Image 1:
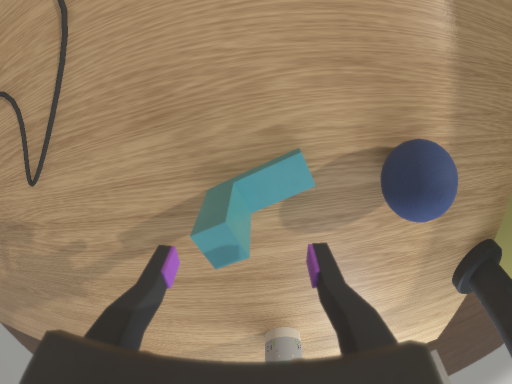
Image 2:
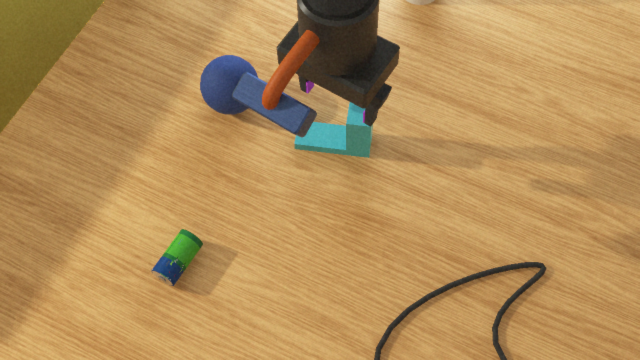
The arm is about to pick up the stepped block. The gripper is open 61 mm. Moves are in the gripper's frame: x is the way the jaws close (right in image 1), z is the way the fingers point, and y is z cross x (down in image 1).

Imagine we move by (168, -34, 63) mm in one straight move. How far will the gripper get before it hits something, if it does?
About 84 mm
